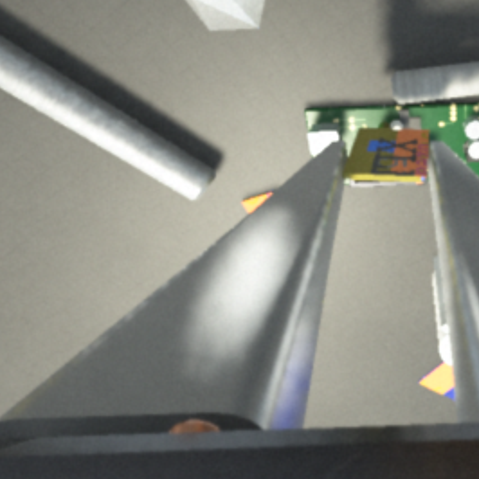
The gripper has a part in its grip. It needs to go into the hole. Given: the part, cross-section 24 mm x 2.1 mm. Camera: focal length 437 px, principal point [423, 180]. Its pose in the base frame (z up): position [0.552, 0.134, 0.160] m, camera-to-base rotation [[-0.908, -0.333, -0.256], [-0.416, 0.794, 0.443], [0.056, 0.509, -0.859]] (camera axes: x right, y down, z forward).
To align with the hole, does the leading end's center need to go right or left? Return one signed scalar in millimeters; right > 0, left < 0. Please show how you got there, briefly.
Leading end at [394, 130], hole at [387, 177]
Gap along the axis ≈ 4.5 mm
Pushed straight in, it lands at [394, 125]
Its miss has a component of 5.2 px right
Scale that way ≈ 2.75 px/mm
Offset = 5.2 / 2.75 = 1.9 mm
Answer: -1.9

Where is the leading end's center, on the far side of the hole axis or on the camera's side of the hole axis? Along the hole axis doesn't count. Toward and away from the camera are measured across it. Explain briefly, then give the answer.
Leading end at [394, 130], hole at [387, 177]
Gap along the axis ≈ 4.5 mm
Pushed straight in, it lands at [394, 125]
Its miss has a component of 52.3 px towards the camera
Scale that way ≈ 2.44 px/mm
Offset = 52.3 / 2.44 = 21.4 mm
Answer: Camera's side

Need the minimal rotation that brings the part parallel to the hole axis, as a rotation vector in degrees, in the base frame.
[2, -4, 0]

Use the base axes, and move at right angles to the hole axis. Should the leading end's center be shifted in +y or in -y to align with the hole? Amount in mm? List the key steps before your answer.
Move right ≈ -1.9 mm, along [-0.93, -0.37, 0.00]
Move away from the camera ≈ 21.4 mm, along [-0.37, 0.93, 0.00]
y: -1.9 × -0.37 + 21.4 × 0.93 = 20.6 mm
Answer: 20.6 mm +y

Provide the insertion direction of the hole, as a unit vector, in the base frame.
[0.00, 0.00, -1.00]

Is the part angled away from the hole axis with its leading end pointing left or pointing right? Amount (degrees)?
5° right

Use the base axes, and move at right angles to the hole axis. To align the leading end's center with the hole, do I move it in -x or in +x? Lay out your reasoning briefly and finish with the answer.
Move right ≈ -1.9 mm, along [-0.93, -0.37, 0.00]
Move away from the camera ≈ 21.4 mm, along [-0.37, 0.93, 0.00]
x: -1.9 × -0.93 + 21.4 × -0.37 = -6.2 mm
Answer: -x

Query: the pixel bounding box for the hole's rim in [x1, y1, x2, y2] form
[353, 172, 421, 183]

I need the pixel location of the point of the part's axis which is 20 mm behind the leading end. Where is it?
[388, 158]

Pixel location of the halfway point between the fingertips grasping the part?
[388, 153]

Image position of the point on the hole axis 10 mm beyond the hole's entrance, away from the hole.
[387, 191]

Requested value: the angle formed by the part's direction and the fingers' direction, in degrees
5

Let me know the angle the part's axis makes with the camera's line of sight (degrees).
25

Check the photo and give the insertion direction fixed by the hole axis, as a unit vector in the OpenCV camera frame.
[-0.06, -0.51, 0.86]

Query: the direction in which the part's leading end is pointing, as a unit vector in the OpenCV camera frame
[0.02, -0.51, 0.86]

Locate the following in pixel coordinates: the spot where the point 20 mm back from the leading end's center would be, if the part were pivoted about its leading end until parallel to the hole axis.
[393, 158]
